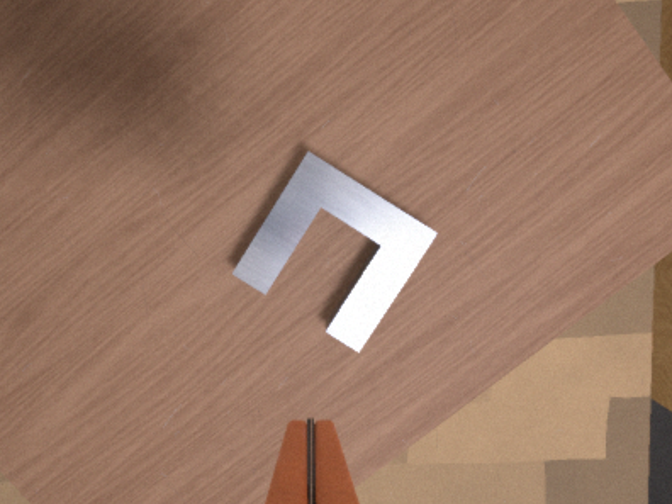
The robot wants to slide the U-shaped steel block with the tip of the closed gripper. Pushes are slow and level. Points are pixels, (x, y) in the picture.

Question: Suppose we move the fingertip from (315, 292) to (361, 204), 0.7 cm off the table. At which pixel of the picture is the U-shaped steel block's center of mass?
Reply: (338, 243)

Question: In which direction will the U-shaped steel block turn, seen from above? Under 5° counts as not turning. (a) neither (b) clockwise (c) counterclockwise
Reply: a
